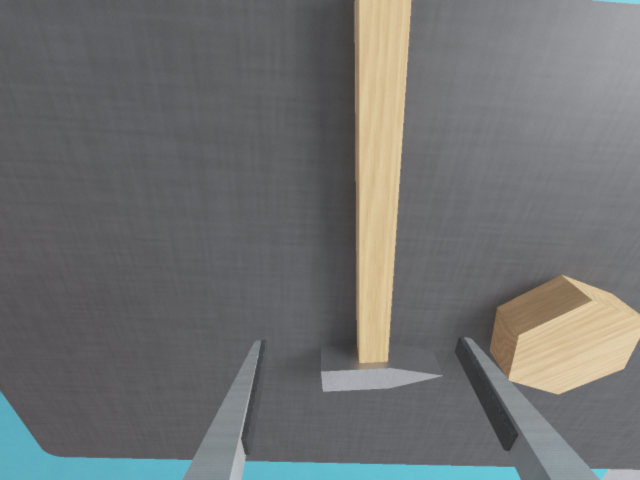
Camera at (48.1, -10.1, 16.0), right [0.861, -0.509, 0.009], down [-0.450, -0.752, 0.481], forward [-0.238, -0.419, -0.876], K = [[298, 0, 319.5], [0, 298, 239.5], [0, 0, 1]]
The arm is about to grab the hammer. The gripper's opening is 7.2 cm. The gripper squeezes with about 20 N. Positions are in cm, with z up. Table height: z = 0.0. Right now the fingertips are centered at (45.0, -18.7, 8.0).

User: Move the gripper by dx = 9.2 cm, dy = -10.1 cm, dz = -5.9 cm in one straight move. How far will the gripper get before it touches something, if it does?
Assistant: About 13.7 cm

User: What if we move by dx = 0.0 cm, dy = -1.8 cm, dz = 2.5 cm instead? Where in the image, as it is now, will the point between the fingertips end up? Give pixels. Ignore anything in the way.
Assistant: (396, 437)

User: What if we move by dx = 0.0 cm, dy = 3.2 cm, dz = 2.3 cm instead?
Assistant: (319, 340)

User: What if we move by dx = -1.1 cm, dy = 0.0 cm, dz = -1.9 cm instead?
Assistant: (334, 320)

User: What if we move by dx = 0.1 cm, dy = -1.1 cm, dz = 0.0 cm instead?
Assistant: (377, 360)

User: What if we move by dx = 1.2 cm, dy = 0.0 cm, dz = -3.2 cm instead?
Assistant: (375, 281)

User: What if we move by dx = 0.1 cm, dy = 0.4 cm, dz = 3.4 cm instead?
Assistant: (376, 431)

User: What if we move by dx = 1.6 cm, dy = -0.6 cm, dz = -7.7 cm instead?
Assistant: (373, 239)

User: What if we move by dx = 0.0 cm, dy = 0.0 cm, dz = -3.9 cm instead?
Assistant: (351, 282)
